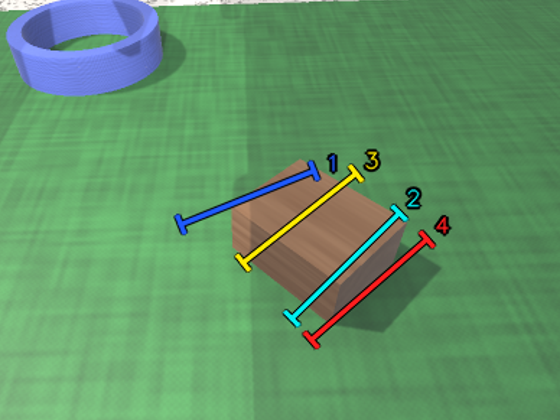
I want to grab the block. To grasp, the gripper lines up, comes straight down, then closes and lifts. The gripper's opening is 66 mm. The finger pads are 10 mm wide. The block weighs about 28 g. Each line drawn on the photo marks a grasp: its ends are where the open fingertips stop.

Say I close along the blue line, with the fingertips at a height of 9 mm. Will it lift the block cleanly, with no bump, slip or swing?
No.
